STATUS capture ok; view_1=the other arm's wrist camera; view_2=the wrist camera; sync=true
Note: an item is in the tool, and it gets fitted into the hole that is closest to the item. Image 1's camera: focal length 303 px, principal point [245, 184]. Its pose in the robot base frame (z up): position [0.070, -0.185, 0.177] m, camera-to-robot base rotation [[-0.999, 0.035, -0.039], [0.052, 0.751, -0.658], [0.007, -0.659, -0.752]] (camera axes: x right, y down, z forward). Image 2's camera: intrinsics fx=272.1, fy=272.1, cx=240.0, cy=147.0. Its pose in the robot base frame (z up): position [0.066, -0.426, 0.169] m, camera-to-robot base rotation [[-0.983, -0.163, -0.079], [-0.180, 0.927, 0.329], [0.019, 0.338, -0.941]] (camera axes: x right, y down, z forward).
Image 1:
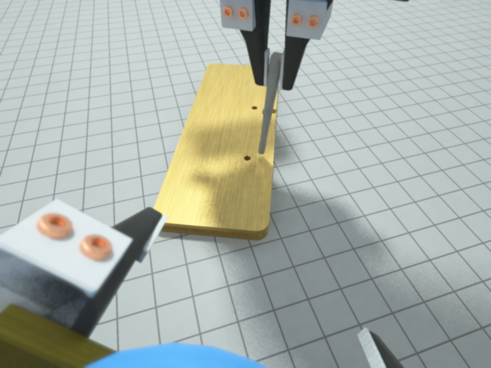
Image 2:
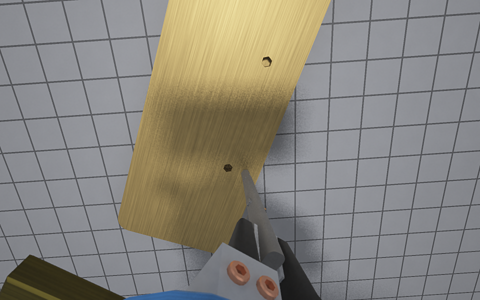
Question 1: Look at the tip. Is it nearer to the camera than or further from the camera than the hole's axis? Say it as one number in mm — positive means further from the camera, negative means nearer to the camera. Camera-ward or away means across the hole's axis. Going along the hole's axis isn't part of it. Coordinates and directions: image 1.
+1.7
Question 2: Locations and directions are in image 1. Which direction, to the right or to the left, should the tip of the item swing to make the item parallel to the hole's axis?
Right
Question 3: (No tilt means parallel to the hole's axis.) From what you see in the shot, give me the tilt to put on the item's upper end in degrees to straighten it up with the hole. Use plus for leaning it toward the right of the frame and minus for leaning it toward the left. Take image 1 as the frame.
-5°
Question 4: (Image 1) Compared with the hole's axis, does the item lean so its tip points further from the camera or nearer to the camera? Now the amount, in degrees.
1° nearer
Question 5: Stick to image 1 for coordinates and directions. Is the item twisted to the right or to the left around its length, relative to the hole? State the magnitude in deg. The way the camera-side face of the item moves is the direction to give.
Can't tell exactly from this view: somewhere between 17° left and 12° right. A closer look or another angle would help.
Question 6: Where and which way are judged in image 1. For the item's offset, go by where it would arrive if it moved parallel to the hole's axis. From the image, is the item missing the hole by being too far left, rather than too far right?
No
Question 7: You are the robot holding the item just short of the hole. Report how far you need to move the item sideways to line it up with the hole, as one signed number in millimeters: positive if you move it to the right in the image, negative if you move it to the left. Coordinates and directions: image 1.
-10.7 mm
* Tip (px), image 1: [261, 152]
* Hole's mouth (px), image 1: [247, 158]
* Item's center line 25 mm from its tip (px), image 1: [265, 126]
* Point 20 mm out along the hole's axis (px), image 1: [247, 138]
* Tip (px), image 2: [245, 173]
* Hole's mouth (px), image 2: [227, 168]
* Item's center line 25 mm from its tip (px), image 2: [251, 193]
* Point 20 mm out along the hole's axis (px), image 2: [227, 182]
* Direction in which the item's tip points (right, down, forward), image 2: [-0.10, -0.33, 0.94]
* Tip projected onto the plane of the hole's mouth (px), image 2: [245, 169]
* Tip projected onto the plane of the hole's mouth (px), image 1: [261, 157]
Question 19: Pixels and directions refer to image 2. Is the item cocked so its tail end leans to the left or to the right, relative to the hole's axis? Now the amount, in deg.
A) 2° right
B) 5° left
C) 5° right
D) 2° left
C
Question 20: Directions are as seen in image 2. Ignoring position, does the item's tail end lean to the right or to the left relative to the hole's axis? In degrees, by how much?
5° right
